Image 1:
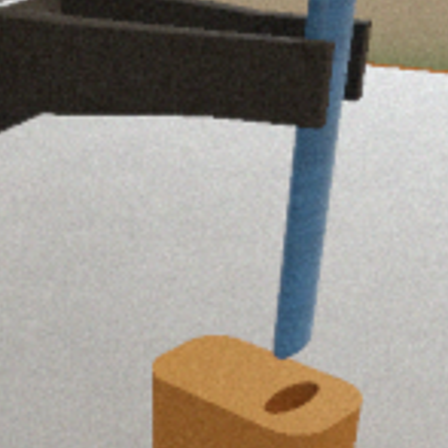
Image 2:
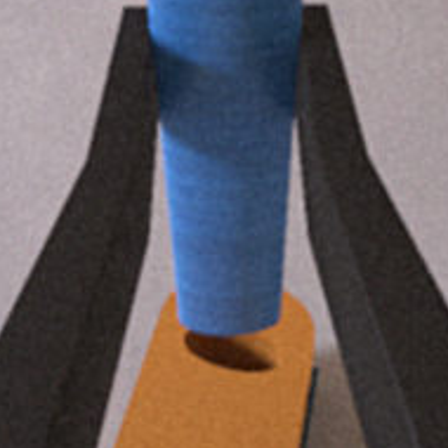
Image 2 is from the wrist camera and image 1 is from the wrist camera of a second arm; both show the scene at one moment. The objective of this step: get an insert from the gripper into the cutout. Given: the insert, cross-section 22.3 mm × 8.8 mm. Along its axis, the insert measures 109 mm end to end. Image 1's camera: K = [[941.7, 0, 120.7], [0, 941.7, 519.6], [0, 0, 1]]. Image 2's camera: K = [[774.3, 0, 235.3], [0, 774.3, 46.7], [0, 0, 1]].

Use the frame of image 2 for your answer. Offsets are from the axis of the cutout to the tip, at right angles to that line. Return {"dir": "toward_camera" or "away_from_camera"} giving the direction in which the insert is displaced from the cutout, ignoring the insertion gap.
{"dir": "toward_camera"}

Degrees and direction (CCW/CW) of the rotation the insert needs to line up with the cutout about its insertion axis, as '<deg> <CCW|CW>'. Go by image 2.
15 CW

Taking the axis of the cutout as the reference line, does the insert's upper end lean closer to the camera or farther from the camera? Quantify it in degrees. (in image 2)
1° farther

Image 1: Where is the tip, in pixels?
(292, 344)

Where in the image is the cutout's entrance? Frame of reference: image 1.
(292, 397)

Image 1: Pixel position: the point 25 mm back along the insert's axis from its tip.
(301, 263)

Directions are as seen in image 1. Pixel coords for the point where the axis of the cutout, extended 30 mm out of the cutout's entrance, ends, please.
(301, 304)

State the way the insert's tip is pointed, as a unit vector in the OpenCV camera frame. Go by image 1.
[0.01, 0.79, 0.62]

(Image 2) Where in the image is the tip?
(229, 319)

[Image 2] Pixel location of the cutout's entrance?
(232, 348)

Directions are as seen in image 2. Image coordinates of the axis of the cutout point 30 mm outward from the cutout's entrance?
(231, 279)

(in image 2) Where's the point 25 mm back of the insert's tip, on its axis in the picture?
(229, 253)

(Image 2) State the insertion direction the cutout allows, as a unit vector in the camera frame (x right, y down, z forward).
[0.00, 0.74, 0.67]

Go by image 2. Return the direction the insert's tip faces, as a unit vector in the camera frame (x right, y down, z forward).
[0.00, 0.75, 0.66]

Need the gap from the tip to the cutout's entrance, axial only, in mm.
17

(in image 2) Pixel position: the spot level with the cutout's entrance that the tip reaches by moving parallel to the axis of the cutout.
(230, 355)

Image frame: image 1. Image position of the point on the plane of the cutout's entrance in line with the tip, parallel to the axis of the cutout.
(287, 395)

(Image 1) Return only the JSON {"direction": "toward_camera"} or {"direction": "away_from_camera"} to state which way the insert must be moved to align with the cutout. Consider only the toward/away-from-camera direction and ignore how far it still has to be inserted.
{"direction": "toward_camera"}

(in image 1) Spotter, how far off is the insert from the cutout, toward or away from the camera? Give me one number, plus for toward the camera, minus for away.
-1 mm
